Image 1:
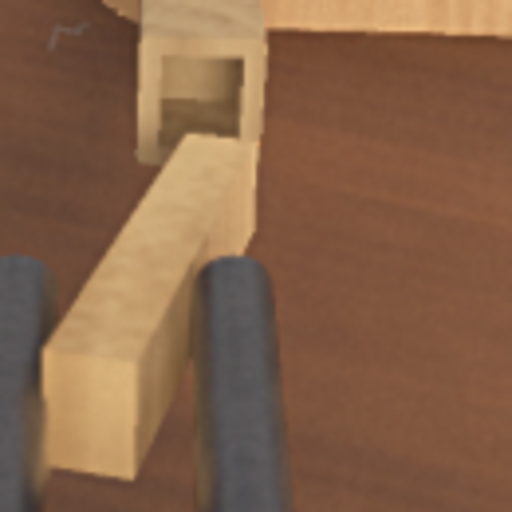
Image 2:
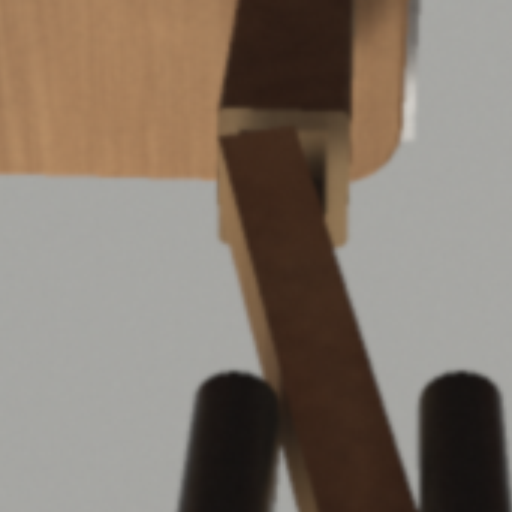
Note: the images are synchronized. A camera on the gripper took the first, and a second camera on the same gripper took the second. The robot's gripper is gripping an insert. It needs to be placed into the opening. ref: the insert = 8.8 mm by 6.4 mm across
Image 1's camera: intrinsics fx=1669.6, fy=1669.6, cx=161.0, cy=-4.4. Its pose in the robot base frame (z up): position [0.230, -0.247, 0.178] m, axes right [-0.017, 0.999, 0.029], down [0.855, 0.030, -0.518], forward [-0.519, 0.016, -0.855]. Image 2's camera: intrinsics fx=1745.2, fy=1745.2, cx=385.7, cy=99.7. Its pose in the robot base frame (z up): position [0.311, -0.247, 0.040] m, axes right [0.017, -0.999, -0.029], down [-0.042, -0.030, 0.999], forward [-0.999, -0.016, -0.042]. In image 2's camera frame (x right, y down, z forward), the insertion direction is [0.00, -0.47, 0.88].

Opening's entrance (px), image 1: (200, 103)
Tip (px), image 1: (220, 182)
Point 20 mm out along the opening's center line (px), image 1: (205, 231)
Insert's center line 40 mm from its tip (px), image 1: (97, 400)
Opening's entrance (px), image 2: (283, 179)
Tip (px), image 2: (257, 170)
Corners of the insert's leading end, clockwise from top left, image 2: (217, 136), (294, 125), (295, 202), (221, 214)
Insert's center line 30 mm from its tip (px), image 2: (337, 449)
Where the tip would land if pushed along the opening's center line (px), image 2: (262, 133)
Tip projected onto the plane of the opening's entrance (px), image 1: (218, 144)

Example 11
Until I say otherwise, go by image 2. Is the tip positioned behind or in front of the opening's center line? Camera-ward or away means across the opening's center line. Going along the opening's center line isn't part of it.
In front

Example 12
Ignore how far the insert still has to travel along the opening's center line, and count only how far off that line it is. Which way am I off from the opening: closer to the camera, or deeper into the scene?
Closer to the camera.

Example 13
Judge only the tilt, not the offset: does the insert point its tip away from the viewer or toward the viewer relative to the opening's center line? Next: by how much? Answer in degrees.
Toward, 10.2°

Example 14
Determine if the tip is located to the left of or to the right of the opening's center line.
Left

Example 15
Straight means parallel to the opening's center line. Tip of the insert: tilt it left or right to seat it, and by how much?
Right by 15.5°

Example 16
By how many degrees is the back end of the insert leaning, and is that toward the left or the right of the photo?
15.5°, toward the right.

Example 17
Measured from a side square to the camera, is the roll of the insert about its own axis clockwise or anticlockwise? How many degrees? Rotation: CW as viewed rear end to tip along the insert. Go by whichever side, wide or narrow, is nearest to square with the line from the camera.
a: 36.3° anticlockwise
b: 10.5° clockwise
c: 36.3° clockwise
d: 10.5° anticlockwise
b
